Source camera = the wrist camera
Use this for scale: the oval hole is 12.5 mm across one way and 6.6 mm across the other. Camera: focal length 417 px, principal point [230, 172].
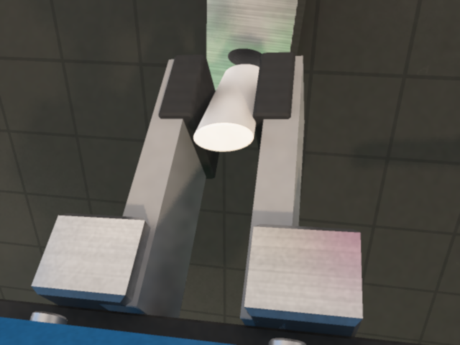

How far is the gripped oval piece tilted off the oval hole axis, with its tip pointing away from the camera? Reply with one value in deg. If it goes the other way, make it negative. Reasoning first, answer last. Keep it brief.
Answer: Tip at [244, 74]
50 mm back along its center line: [223, 136]
If it were straight, that would be at [208, 184]
The difference has a component of 45.0 px nearer to the camera
At about 3.66 px/mm, that's 45.0 / 3.66 = 12.3 mm
Its back end leans asin(12.3 / 50) = 14° that way, so its tip points further from the camera
Answer: 14

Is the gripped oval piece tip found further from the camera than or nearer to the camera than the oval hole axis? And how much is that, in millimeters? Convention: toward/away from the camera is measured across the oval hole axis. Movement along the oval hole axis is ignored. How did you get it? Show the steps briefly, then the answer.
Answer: Tip at [244, 74], oval hole at [246, 58]
Gap along the axis ≈ 9.3 mm
Pushed straight in, it lands at [248, 60]
Its miss has a component of 1.3 px further from the camera
Scale that way ≈ 2.9 px/mm
Offset = 1.3 / 2.9 = 0.4 mm
Answer: 0.4 mm further

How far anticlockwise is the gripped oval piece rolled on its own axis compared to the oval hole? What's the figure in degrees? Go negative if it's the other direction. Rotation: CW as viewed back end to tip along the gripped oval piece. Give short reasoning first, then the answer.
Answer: Across its tip, its midline runs from [224, 75] to [263, 73]
Matched to the oval hole, that would run from [224, 71] to [263, 76]
So it's rolled about 9° anticlockwise
Answer: 9

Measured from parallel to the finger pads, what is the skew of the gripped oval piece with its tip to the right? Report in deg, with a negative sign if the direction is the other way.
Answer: -5

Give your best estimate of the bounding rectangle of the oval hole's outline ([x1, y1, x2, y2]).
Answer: [227, 48, 266, 68]

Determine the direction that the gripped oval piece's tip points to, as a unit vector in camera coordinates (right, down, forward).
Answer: [0.11, -0.46, 0.88]

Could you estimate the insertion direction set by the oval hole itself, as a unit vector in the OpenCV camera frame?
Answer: [0.18, -0.65, 0.74]
